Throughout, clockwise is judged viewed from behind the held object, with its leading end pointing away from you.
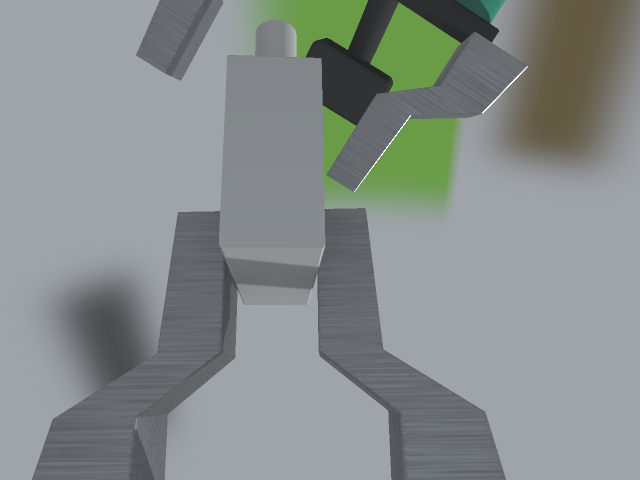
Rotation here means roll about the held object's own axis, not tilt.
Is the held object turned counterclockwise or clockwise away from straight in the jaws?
Clockwise
